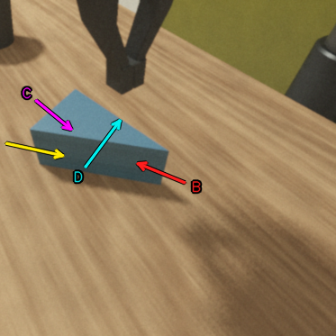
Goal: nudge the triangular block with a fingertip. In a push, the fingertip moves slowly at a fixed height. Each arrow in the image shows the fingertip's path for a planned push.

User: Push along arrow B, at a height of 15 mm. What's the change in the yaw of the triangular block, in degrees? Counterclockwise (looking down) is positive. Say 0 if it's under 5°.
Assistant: 0
